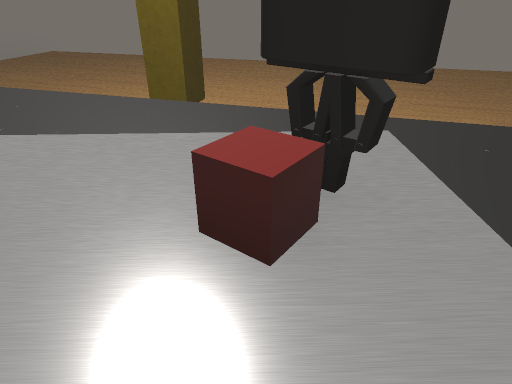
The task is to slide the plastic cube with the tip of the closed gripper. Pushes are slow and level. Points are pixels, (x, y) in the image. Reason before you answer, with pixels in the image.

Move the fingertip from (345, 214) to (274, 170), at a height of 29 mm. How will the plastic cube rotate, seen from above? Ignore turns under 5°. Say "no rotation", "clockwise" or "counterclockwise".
Center of mass: (259, 189)
Looking along the push, its line passes 16 mm right of the center of mass.
Pushing on the right turns it counterclockwise.
Answer: counterclockwise
